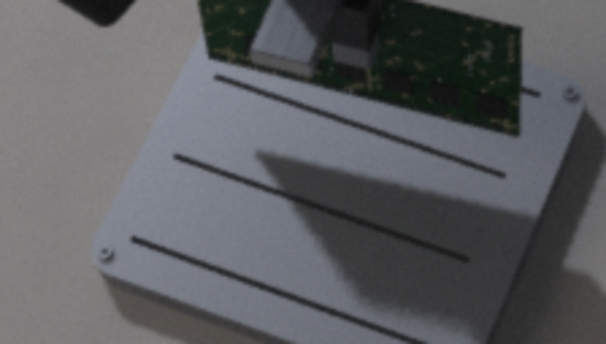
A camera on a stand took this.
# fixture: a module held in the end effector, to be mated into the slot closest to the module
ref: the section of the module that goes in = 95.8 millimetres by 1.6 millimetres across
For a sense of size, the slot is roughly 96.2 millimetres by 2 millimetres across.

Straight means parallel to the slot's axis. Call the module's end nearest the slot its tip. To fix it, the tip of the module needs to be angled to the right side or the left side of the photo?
It needs to be angled to the right side.

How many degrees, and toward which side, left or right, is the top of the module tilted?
4 degrees, right

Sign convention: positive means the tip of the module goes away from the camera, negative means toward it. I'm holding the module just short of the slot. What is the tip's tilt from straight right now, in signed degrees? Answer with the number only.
-5

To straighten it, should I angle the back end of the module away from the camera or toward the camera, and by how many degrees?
Toward the camera, 5 degrees

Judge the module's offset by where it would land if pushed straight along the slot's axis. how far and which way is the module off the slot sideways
3.6 mm right

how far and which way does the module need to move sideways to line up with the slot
3.6 mm left

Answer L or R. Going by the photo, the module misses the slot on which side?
R

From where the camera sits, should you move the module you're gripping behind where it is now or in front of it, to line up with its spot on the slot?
Behind

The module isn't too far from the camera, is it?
No, it isn't.

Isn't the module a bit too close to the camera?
Yes

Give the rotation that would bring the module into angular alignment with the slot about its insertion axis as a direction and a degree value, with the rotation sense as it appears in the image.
clockwise 5 deg
